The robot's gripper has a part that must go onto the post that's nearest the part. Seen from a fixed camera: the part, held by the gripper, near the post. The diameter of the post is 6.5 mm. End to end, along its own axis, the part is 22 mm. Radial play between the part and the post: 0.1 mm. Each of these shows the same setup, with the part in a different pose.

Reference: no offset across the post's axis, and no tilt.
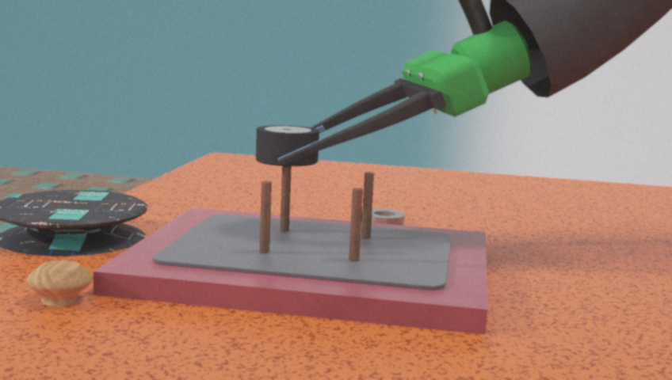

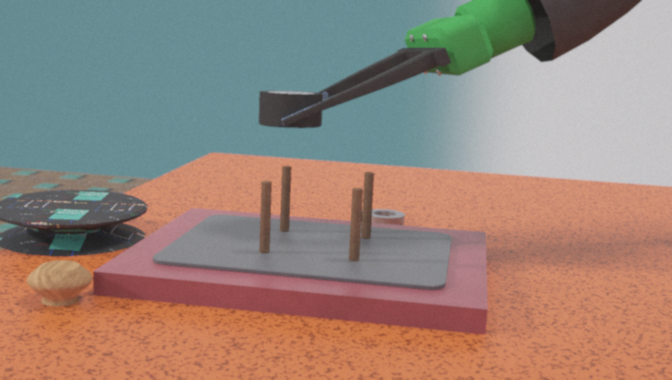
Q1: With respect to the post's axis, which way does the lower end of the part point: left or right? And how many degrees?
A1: 0 degrees

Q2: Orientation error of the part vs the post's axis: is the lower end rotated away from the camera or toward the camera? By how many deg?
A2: toward, 2 degrees
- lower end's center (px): (290, 125)
